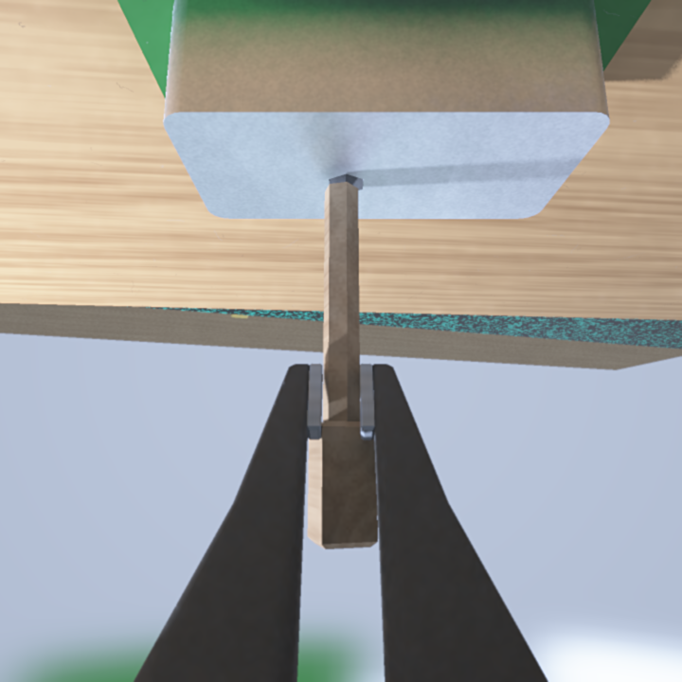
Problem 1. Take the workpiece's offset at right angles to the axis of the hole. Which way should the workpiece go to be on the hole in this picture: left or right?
right
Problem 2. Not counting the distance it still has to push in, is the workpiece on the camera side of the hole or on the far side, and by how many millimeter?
On the camera side, 1.8 mm.
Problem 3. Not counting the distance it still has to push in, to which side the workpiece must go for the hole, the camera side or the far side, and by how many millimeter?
To the far side, 1.8 mm.
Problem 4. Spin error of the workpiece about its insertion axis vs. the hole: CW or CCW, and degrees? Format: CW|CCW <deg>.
CW 17
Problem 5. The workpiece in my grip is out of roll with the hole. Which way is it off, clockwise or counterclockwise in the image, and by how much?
Clockwise, by 17°.
